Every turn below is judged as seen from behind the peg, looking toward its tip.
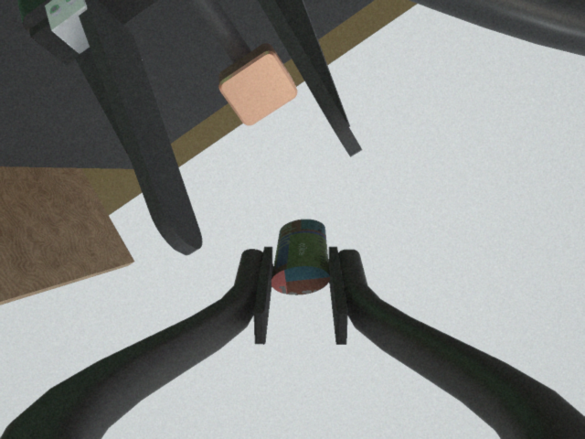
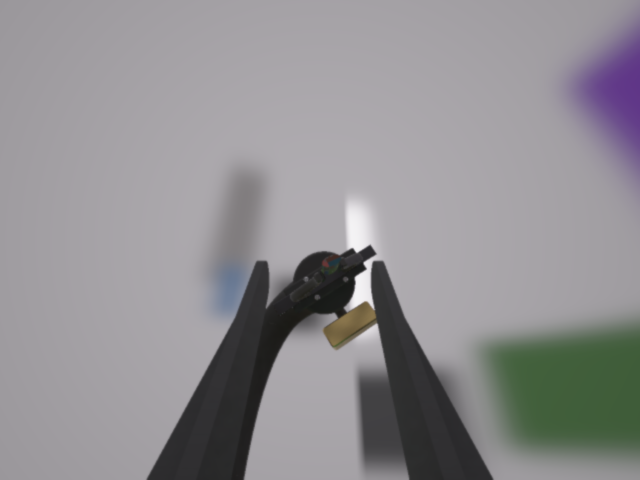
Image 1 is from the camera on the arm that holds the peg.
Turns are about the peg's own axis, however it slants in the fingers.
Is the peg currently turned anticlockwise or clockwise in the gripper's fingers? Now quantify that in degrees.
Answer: anticlockwise, 7 deg
